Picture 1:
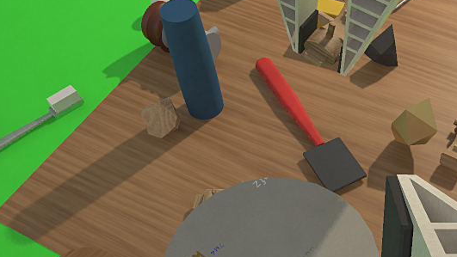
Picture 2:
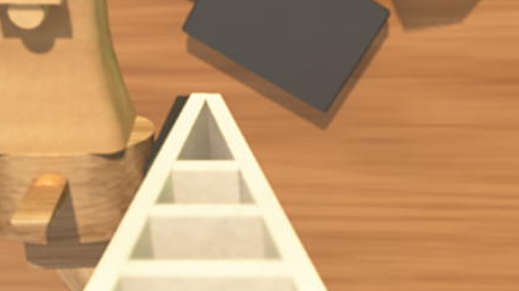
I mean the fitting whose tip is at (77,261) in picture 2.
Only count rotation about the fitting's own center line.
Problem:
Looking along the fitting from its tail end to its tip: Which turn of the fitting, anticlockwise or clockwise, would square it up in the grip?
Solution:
clockwise
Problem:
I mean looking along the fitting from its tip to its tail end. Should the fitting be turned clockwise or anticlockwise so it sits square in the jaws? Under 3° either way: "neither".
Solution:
anticlockwise
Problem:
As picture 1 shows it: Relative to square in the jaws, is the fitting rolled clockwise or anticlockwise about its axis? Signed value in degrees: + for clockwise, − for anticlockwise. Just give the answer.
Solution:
5
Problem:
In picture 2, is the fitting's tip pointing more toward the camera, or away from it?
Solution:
away
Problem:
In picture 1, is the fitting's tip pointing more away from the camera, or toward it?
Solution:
toward
